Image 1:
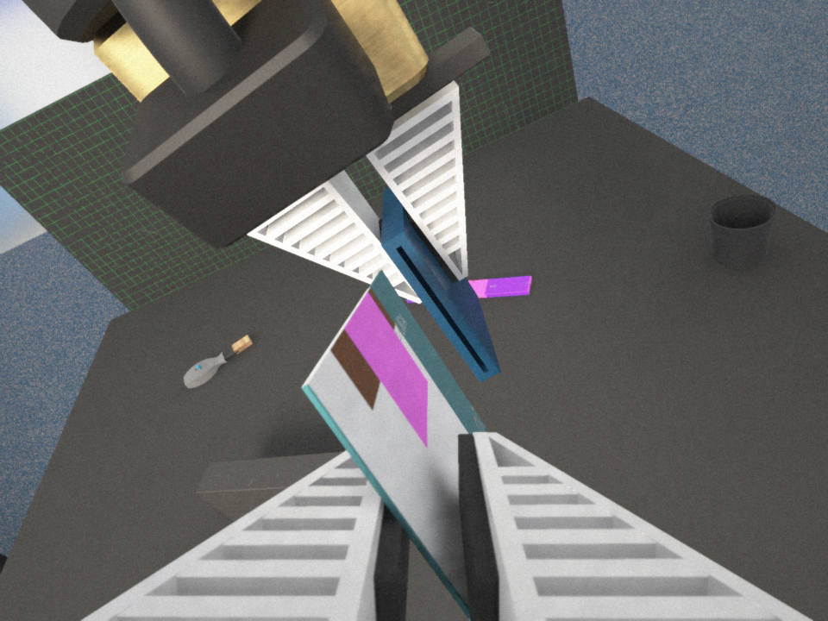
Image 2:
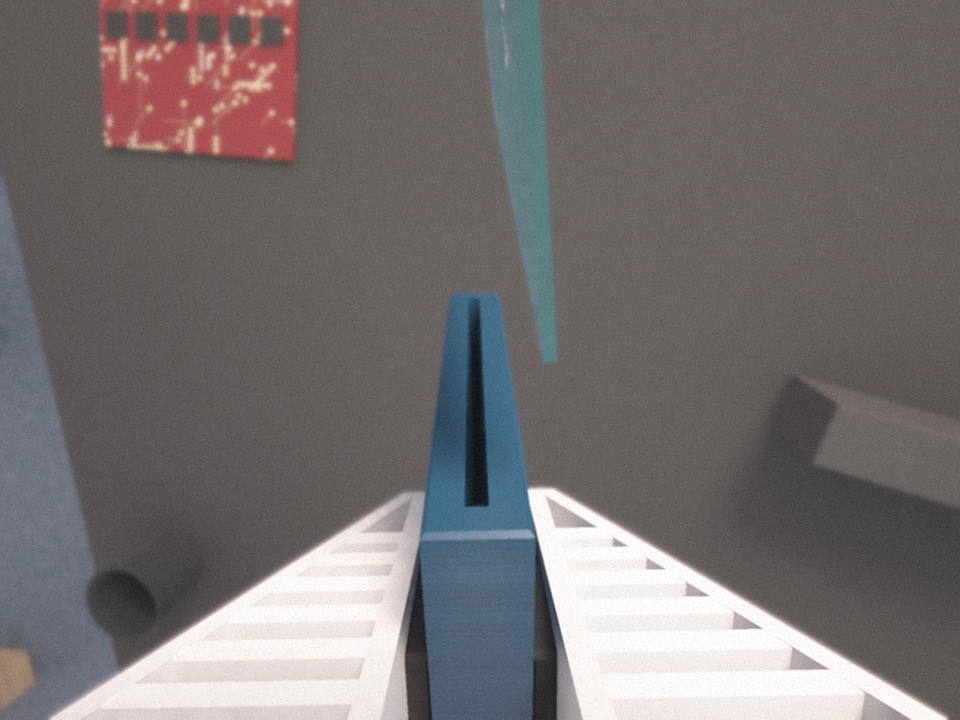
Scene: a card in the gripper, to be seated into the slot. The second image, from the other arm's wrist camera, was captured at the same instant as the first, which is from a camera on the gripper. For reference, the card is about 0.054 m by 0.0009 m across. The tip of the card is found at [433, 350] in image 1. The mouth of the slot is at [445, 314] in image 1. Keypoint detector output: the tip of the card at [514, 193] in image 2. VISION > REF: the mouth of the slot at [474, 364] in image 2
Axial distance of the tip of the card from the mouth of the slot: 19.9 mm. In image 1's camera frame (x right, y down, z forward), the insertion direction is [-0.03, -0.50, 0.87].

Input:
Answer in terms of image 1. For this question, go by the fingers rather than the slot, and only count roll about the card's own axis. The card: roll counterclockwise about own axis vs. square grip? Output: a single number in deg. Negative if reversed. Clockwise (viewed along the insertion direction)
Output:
31
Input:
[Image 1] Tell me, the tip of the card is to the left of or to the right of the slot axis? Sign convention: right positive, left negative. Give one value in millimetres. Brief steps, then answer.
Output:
Tip at [433, 350], slot at [445, 314]
Gap along the axis ≈ 19.9 mm
Pushed straight in, it lands at [429, 314]
Its miss has a component of 16.6 px left
Scale that way ≈ 3.16 px/mm
Offset = 16.6 / 3.16 = 5.3 mm
=> -5.3
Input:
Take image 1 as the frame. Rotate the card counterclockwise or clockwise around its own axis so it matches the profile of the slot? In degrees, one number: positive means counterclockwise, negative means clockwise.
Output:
0
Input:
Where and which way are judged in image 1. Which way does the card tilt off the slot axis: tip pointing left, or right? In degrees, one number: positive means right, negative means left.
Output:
1
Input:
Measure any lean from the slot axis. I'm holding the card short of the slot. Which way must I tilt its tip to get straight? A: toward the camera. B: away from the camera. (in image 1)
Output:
A
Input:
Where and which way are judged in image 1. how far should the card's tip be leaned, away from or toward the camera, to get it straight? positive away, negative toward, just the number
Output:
-18°
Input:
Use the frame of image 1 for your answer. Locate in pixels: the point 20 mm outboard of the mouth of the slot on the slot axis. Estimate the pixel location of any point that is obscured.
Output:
[452, 350]
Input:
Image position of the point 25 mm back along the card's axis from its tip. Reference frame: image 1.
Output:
[434, 382]
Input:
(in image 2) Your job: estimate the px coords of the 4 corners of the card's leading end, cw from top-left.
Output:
[494, 116], [501, 115], [554, 349], [540, 351]
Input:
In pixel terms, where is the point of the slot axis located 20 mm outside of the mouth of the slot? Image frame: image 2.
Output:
[470, 189]
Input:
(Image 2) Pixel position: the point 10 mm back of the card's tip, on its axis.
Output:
[504, 88]
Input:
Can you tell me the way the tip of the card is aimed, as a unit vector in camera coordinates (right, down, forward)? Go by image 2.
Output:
[0.13, 0.77, 0.63]
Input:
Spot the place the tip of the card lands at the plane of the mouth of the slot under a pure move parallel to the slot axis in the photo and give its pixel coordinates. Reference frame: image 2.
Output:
[513, 373]
